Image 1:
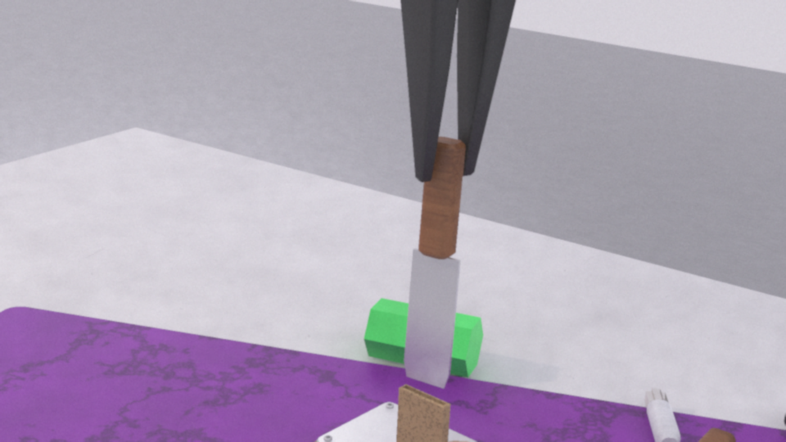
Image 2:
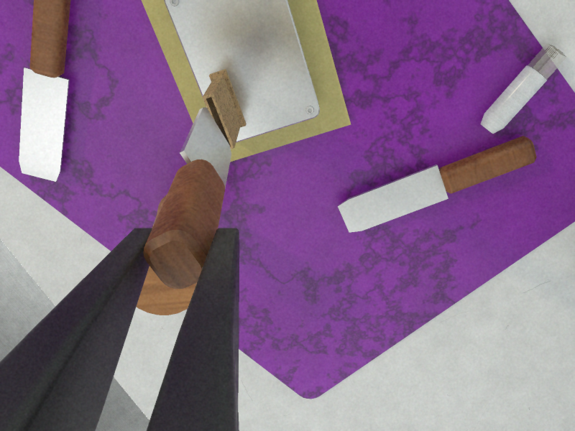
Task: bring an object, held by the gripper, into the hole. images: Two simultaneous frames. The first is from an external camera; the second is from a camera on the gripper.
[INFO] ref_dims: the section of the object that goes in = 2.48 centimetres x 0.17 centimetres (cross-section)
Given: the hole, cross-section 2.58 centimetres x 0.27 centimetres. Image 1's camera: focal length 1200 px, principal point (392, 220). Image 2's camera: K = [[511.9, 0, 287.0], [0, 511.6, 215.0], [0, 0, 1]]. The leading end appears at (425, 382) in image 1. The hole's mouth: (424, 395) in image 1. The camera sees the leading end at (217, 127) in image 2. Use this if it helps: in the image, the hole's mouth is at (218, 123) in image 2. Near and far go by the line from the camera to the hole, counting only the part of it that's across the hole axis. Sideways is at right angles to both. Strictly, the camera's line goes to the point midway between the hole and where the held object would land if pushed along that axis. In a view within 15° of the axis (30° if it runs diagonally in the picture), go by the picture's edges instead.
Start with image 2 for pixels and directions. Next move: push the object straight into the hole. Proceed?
No. Twist the object 10° clockwise, as seen from its tail end. Then slide it straight in.

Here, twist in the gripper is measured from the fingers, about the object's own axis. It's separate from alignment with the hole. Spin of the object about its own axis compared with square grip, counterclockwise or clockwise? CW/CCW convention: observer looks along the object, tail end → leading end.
Counterclockwise

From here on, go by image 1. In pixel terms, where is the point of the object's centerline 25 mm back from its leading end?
(429, 335)

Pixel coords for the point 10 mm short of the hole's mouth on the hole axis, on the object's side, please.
(425, 377)

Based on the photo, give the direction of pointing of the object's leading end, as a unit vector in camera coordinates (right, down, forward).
[-0.07, 0.95, 0.31]

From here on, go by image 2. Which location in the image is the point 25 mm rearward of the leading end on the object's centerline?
(212, 144)

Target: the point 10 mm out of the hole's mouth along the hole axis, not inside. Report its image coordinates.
(216, 129)

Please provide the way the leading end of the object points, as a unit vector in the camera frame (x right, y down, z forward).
[-0.04, -0.44, 0.90]

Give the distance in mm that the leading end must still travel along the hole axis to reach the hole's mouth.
7.0 mm

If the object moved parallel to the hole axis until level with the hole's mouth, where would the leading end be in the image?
(219, 122)

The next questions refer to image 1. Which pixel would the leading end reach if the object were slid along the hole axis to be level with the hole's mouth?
(424, 395)
